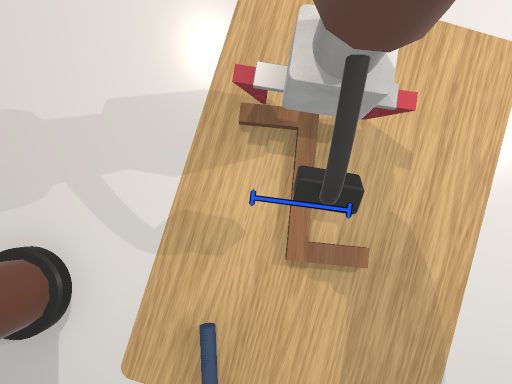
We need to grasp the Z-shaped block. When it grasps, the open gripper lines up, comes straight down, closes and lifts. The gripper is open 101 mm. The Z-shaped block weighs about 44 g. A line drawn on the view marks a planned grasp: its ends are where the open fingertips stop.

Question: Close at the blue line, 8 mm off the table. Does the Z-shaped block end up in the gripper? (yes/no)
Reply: yes
